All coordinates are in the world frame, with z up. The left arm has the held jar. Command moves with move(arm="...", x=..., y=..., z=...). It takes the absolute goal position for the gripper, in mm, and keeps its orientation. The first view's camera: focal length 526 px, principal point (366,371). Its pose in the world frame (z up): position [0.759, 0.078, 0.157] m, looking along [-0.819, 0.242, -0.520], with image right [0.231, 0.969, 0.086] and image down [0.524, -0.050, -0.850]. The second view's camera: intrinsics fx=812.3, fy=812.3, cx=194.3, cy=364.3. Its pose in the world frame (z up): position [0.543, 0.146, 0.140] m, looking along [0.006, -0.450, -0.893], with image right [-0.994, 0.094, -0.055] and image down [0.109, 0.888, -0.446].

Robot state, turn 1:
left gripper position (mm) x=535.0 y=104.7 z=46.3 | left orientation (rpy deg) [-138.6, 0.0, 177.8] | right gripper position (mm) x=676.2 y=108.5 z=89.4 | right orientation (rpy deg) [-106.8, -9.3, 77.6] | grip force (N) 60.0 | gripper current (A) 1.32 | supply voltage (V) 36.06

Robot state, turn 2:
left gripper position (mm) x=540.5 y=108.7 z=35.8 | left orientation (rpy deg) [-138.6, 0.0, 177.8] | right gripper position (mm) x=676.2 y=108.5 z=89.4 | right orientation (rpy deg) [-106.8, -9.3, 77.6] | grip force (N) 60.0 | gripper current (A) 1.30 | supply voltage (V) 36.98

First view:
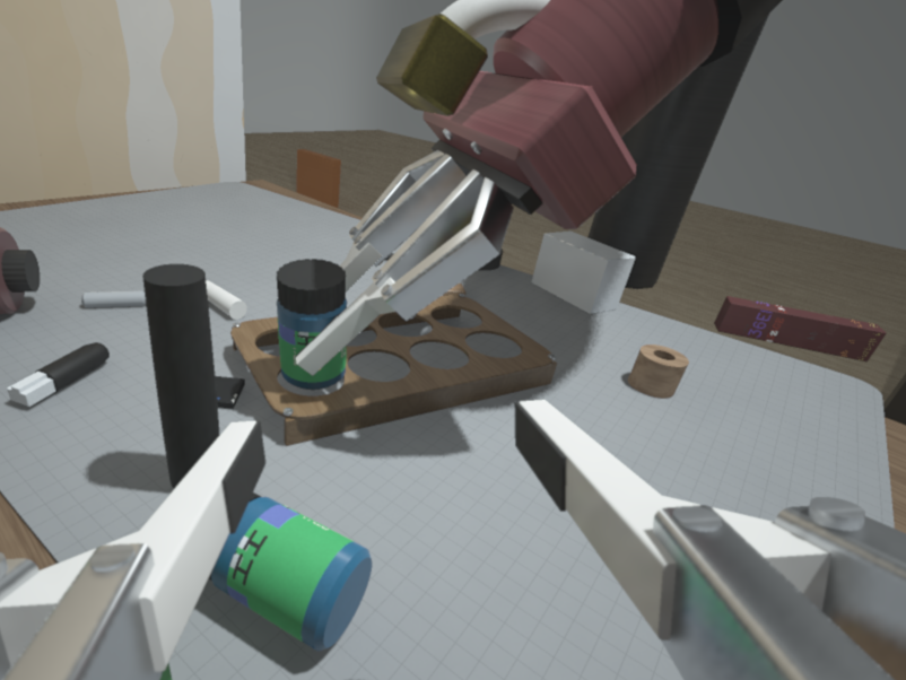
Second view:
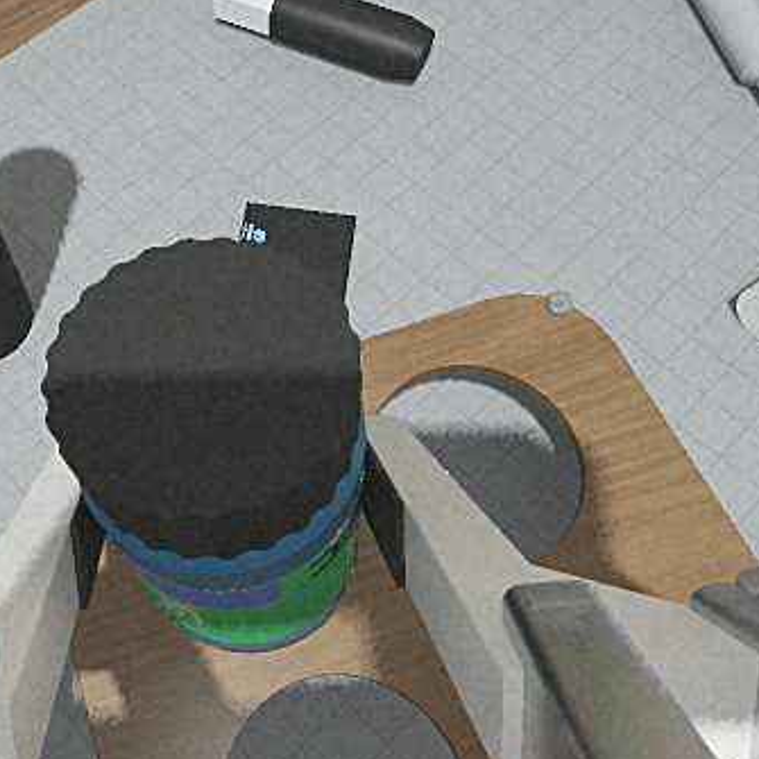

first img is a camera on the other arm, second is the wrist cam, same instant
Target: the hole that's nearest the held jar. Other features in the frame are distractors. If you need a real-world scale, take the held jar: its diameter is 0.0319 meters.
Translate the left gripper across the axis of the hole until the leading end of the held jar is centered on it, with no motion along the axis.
move(arm="left", x=540.5, y=107.5, z=35.8)

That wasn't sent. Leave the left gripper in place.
move(arm="left", x=540.5, y=108.7, z=35.8)

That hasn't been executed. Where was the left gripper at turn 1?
x=535.0 y=104.7 z=46.3
